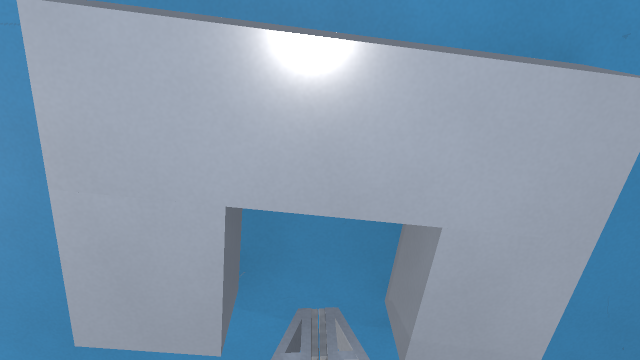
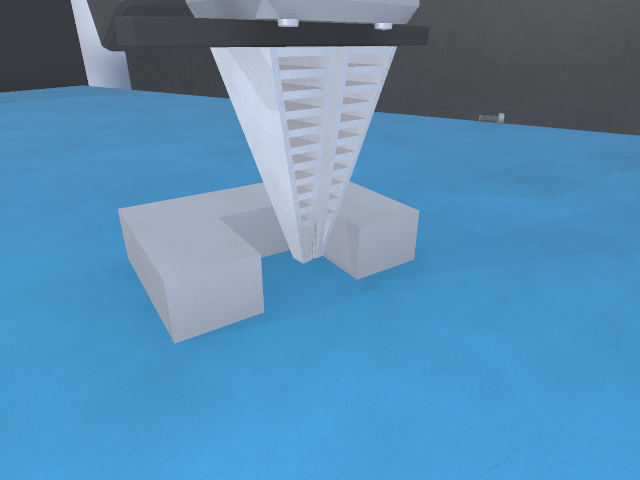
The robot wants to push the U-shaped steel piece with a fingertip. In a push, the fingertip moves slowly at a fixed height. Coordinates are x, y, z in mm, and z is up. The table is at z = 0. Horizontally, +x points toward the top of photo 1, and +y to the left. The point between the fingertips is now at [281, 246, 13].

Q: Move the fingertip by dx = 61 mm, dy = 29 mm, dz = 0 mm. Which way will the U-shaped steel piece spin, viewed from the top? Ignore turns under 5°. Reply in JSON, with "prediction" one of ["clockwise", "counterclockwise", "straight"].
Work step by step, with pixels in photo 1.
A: The push goes from [318, 316] to [144, 36].
In photo 1, it goes mostly up.
The center of mass is at [333, 186]. Projected to the push's height, it's at [334, 190].
The push's line passes left of the center of mass.
Pushing up, left of the center of mass, turns it clockwise.
Answer: {"prediction": "clockwise"}

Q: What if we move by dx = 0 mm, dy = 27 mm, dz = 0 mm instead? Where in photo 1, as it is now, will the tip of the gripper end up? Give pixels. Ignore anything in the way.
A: [200, 318]
